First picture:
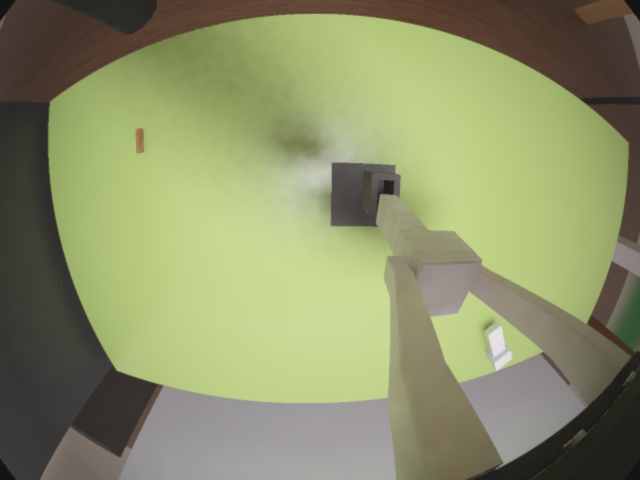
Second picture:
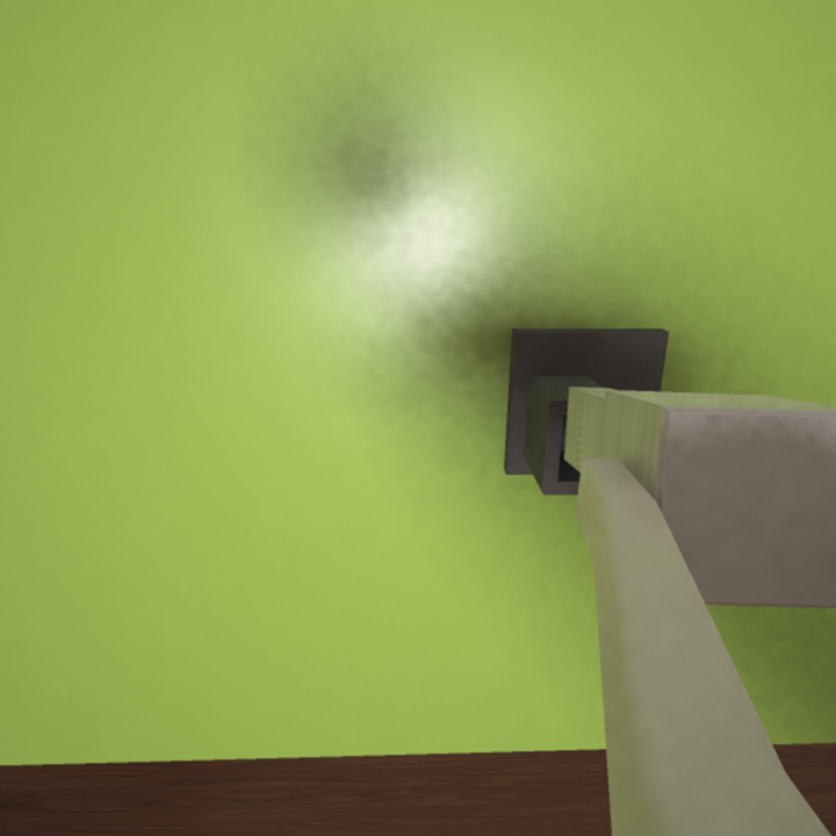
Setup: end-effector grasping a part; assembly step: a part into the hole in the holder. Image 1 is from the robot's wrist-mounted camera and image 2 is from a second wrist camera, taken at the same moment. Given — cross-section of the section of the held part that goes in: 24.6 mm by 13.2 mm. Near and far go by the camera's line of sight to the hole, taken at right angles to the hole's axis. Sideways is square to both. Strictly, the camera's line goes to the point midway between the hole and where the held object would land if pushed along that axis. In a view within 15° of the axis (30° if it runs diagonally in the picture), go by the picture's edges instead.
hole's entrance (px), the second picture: [579, 449]

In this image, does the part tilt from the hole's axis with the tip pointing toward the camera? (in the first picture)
yes
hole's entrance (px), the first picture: [385, 195]

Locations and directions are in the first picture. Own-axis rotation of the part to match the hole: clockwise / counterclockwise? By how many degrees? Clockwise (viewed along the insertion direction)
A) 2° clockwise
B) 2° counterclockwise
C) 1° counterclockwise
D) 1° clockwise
B

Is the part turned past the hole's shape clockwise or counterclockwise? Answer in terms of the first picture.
clockwise
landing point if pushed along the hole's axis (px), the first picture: [384, 208]
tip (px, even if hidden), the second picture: [585, 423]

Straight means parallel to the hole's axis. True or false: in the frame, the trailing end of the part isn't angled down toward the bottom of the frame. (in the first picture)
False
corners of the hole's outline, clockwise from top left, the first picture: [378, 179], [394, 180], [392, 210], [376, 210]
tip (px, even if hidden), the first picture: [385, 208]
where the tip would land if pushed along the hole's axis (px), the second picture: [583, 421]
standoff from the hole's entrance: 2.4 mm
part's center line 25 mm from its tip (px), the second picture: [609, 435]

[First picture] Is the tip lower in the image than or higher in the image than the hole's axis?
lower
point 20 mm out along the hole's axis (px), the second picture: [598, 472]
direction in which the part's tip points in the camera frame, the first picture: [-0.05, -0.49, 0.87]
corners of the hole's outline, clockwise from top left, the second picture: [563, 415], [603, 415], [595, 481], [557, 481]
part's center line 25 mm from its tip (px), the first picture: [395, 222]
